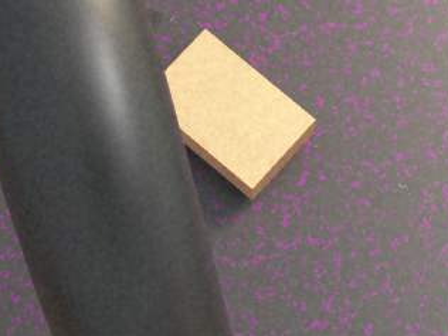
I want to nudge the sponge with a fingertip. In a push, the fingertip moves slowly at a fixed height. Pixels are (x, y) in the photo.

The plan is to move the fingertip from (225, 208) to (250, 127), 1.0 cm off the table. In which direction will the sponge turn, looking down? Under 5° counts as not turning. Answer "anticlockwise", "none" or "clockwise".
anticlockwise
